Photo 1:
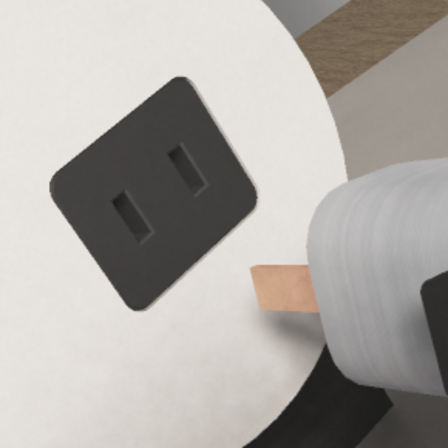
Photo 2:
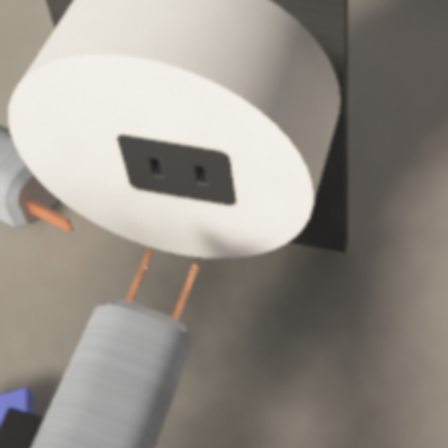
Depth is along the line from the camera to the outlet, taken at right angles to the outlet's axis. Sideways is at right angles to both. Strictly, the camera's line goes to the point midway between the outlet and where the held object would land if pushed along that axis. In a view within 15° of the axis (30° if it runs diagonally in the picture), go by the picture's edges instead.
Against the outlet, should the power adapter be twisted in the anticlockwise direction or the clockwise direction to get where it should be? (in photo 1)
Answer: anticlockwise
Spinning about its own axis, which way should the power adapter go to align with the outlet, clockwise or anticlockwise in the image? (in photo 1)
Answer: It should go anticlockwise.
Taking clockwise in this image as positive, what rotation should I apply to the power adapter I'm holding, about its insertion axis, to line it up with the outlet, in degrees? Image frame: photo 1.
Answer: -19°
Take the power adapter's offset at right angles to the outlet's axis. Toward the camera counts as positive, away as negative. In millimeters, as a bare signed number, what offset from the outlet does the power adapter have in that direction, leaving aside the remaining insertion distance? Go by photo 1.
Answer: -10.3
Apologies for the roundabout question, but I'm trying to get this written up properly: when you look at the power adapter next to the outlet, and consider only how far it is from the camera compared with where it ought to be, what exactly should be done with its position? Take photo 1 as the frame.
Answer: Move it closer to the camera
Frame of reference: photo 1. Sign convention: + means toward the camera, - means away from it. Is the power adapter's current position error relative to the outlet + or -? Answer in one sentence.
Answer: The error is -.
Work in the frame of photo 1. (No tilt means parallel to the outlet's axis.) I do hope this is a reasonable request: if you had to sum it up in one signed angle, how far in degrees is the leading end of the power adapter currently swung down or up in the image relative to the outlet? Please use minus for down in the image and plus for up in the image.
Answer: +3°
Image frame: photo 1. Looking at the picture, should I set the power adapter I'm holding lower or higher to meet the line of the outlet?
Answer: higher
